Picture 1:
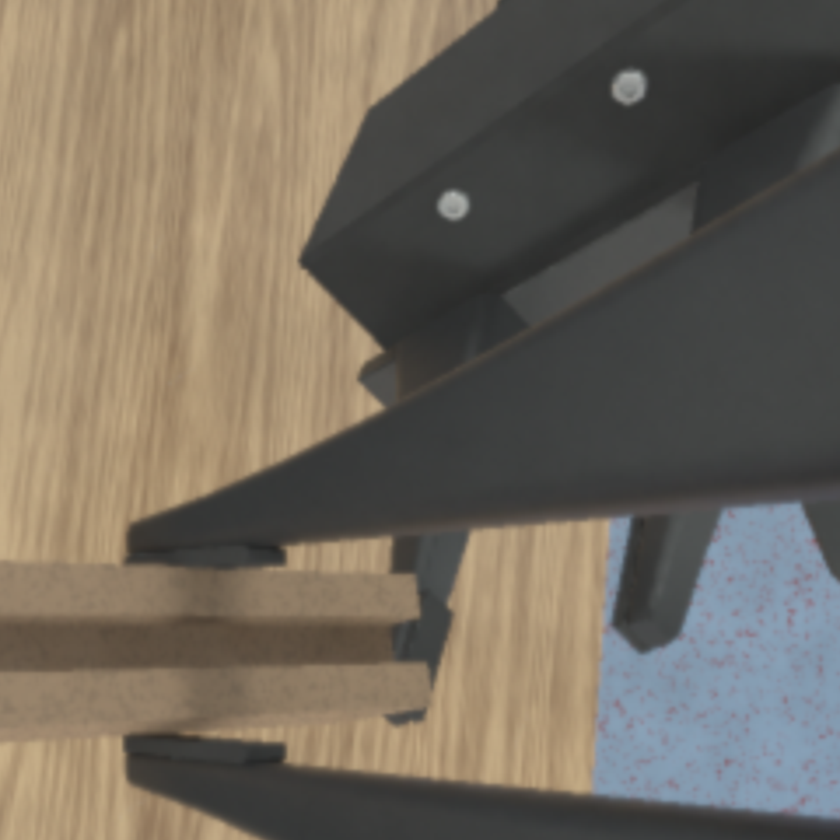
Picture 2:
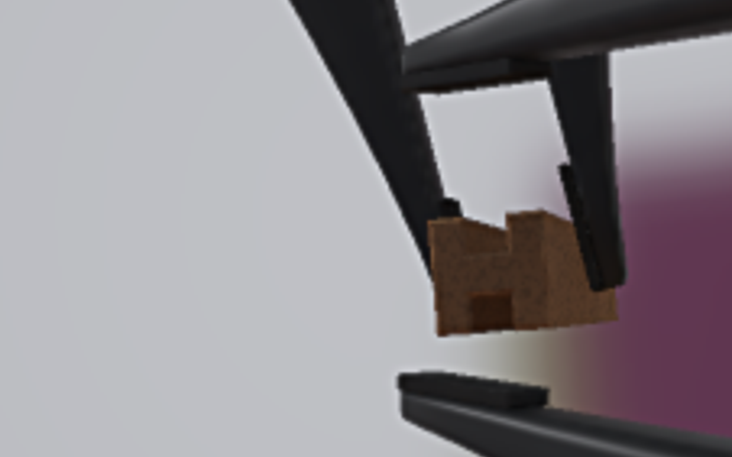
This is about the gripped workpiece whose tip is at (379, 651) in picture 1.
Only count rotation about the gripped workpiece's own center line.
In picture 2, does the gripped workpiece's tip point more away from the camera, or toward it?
toward
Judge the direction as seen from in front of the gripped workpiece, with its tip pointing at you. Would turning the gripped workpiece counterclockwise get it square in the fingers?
yes
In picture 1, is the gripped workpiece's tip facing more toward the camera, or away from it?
away
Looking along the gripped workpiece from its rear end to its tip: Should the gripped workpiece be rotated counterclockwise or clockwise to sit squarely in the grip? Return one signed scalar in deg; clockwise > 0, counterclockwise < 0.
+10
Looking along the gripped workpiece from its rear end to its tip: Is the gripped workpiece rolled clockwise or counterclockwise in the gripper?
counterclockwise
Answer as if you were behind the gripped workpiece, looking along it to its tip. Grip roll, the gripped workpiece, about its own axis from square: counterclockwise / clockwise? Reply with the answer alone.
counterclockwise
